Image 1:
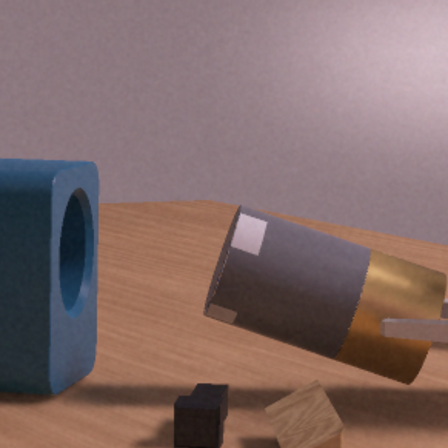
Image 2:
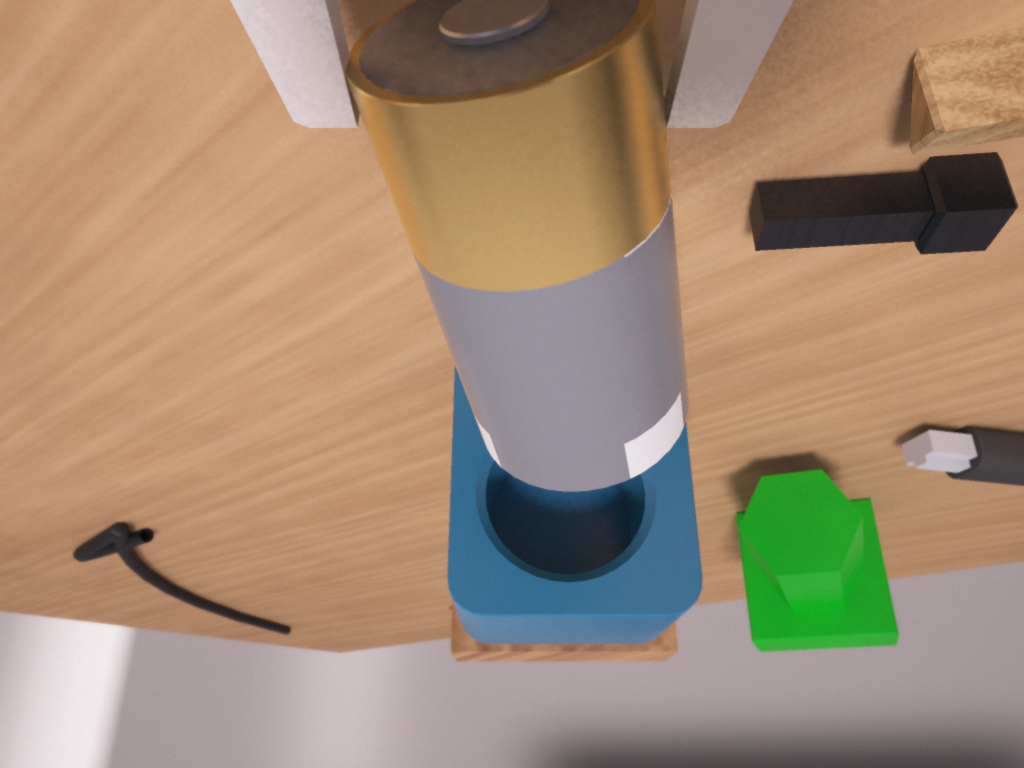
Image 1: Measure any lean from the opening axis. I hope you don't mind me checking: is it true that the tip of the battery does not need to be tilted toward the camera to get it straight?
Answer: Yes
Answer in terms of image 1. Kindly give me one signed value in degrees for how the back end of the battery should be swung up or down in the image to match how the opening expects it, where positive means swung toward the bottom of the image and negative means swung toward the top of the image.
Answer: -16°
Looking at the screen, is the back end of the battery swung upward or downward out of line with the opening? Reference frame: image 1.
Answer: downward
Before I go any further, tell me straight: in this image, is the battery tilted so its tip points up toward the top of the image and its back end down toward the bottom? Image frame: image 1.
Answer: Yes
